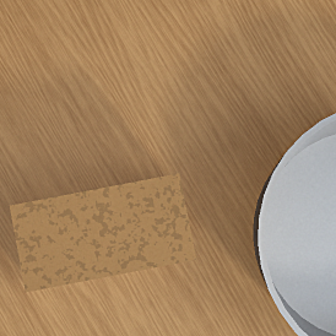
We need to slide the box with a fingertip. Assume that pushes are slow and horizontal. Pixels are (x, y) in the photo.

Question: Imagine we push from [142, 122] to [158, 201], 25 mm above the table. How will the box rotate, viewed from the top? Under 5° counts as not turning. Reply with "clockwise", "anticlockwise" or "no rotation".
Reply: clockwise
